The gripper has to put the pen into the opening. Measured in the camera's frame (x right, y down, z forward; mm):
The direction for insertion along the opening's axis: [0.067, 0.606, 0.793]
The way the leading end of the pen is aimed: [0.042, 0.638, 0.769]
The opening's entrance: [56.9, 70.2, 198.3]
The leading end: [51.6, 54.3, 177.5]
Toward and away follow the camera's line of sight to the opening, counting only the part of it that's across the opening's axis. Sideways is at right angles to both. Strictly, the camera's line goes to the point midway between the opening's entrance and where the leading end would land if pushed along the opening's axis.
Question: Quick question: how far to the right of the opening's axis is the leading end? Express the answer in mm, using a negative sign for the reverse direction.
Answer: -3.0

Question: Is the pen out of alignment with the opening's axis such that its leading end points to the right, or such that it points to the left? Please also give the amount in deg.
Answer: 0.0°

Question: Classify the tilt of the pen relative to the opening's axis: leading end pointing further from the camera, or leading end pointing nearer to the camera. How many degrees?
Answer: 2.7° nearer
